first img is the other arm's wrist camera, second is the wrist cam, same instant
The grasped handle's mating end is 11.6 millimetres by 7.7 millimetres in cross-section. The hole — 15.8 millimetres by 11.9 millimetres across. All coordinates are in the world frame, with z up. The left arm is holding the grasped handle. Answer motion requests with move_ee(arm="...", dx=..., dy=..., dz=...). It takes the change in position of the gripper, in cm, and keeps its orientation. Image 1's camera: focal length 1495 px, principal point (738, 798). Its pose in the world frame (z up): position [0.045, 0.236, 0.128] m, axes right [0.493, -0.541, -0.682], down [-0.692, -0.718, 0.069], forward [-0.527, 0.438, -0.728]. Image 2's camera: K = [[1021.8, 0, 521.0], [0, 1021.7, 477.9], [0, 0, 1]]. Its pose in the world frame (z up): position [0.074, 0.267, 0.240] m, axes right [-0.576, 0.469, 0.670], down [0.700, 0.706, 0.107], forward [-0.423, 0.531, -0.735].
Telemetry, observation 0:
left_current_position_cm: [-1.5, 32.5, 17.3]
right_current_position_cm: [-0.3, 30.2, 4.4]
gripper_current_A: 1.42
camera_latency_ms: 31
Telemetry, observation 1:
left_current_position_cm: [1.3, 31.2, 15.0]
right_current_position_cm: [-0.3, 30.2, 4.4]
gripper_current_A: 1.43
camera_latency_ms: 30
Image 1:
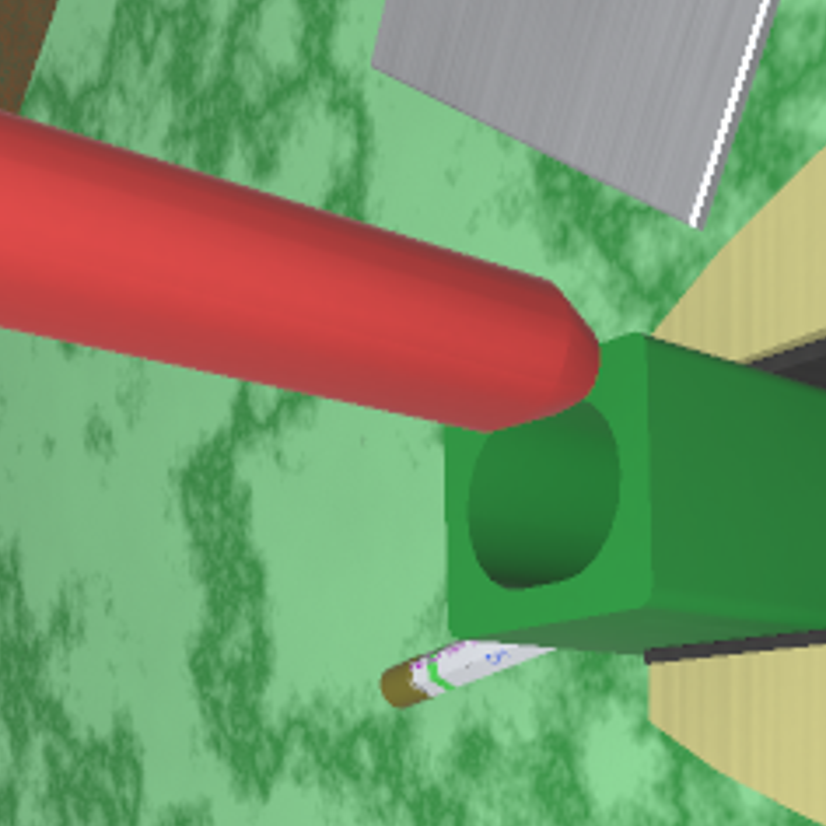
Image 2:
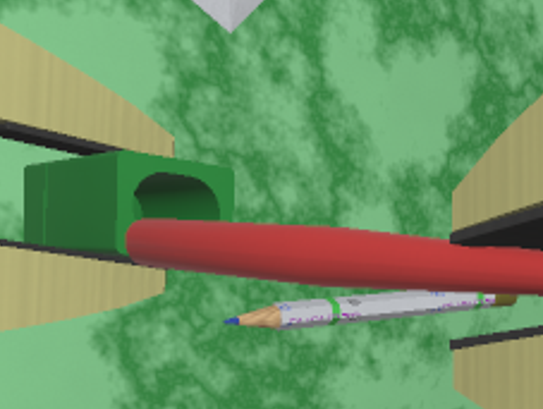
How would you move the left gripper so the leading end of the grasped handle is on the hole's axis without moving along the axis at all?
move_ee(arm="left", dx=-0.9, dy=0.0, dz=0.0)
